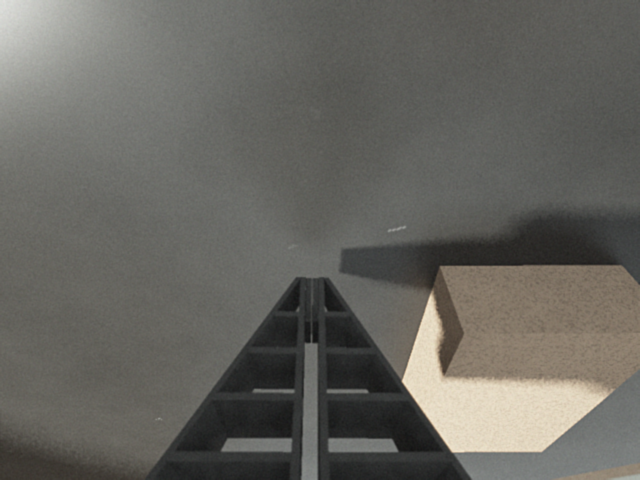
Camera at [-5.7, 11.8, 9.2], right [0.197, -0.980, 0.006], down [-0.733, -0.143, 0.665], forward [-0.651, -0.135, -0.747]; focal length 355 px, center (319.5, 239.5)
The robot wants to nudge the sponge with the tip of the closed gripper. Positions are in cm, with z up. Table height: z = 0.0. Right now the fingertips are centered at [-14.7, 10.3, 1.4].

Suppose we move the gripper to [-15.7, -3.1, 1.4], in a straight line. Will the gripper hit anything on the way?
Yes

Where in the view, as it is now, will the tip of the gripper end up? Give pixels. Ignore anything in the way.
[632, 346]
